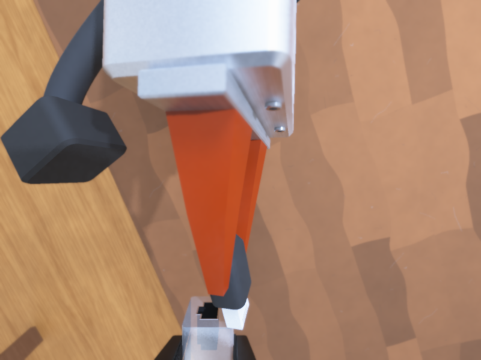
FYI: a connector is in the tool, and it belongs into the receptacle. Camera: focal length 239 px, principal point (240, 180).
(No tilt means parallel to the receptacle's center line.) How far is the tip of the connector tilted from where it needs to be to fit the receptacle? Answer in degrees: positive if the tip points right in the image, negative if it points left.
+11°
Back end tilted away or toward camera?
toward
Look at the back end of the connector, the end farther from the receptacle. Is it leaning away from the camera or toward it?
Toward it
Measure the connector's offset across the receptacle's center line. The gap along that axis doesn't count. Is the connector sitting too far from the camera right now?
No
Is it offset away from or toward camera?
Toward
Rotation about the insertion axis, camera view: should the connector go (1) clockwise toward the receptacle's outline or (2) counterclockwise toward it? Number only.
2
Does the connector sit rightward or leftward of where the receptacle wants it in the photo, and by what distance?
Rightward, 13 mm
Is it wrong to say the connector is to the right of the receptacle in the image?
No
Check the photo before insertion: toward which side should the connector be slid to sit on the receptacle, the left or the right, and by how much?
The left, 13 mm
